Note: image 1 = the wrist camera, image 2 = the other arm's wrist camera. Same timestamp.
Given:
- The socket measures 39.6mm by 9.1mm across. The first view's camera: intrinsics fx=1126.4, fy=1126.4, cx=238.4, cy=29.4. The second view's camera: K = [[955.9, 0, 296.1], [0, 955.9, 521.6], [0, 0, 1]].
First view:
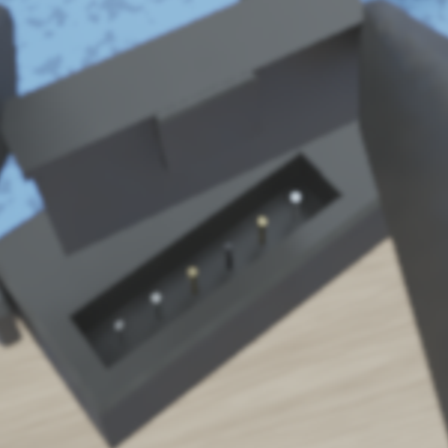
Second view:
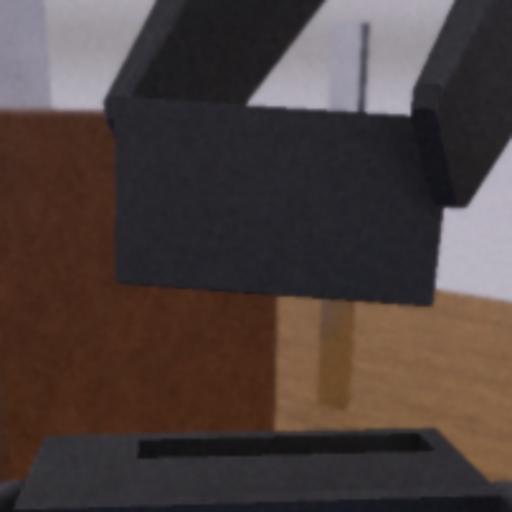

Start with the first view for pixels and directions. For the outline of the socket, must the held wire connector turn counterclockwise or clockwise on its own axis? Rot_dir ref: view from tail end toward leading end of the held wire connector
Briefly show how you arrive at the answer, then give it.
Across its leading end, its midline runs from (53, 228) to (344, 94)
Matched to the socket, that would run from (69, 255) to (326, 71)
So it's rolled about 12° clockwise
=> counterclockwise
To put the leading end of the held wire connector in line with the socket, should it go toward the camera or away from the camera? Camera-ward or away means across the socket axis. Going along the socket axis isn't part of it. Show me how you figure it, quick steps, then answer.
The first view: leading end at (203, 159), socket at (210, 253)
The second view: leading end at (276, 291), socket at (285, 445)
Let g be the gap along the axis, d the offset away from the first view's camera, and s the offset to the right in the first view
s ≈ 0.1 mm
In the first view it looks 11.2 mm out along the axis: 0.43 g + 0.9 d = 11.2
In the second view it looks 19.4 mm out along the axis: 0.96 g - 0.25 d + 0.12 s = 19.4
Solving: g = 20.8 mm, d = 2.5 mm
=> toward
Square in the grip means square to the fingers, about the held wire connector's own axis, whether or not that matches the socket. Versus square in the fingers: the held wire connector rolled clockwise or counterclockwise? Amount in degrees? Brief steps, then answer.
Across its leading end, its midline runs from (53, 228) to (344, 94)
Square in the fingers, that would run from (43, 166) to (365, 152)
So it's rolled about 25° counterclockwise
=> counterclockwise, 25 degrees
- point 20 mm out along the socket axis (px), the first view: (204, 181)
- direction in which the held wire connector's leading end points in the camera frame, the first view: [0.07, 0.59, 0.81]
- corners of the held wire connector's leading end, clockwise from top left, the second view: (115, 284), (132, 275), (430, 297), (433, 307)
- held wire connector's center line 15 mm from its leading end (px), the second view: (283, 164)
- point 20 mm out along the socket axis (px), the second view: (286, 295)
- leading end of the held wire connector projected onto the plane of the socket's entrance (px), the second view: (276, 449)
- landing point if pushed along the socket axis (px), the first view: (209, 236)
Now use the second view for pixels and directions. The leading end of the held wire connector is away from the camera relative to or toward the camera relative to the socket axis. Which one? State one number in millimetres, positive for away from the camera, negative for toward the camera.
-2.2
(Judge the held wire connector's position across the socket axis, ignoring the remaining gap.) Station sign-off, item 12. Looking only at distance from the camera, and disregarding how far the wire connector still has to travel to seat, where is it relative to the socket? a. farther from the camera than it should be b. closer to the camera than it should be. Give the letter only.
b
